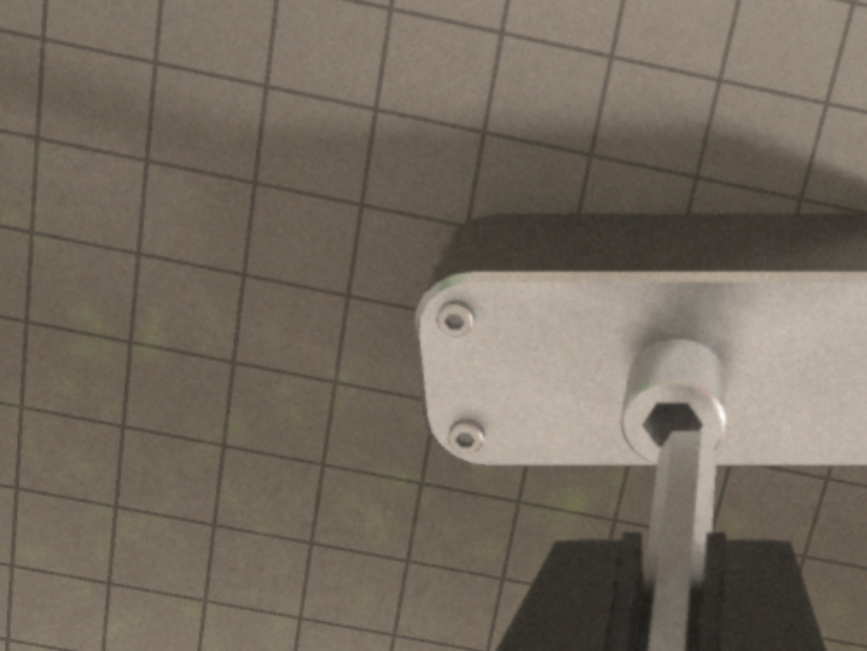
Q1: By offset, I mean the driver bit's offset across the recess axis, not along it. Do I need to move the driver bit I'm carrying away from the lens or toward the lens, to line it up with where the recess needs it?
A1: I need to move it away from the lens.

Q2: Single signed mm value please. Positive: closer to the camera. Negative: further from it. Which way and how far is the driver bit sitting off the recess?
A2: 1.3

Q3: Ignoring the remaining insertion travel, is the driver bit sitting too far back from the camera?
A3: No.

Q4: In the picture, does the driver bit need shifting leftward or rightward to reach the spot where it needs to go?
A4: It needs shifting leftward.
